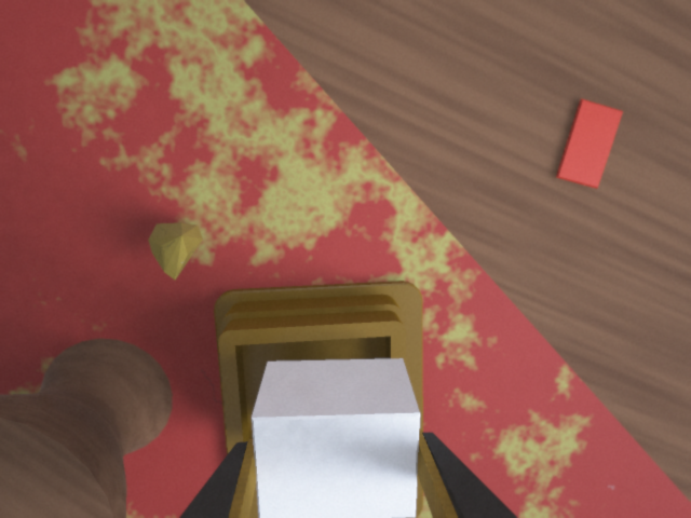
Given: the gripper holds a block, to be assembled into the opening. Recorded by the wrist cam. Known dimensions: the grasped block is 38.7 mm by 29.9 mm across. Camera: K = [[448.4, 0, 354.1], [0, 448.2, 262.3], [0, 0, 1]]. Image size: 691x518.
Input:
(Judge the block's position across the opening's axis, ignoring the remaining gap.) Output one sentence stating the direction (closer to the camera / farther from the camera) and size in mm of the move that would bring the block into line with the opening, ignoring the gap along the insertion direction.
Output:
Move it 0.6 mm farther from the camera.
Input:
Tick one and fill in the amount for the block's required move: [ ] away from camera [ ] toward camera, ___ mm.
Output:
Away from camera, 0.6 mm
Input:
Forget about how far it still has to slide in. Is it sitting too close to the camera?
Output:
Yes
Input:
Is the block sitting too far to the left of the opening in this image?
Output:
No
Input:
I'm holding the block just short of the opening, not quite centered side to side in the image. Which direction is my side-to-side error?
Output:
Rightward.
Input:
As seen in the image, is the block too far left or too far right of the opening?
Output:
Too far right
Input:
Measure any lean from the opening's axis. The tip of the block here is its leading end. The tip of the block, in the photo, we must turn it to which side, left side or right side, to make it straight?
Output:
left
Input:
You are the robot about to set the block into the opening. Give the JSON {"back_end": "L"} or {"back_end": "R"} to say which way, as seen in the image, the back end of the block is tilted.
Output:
{"back_end": "L"}
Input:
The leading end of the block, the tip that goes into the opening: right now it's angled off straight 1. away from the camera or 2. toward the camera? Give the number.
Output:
2
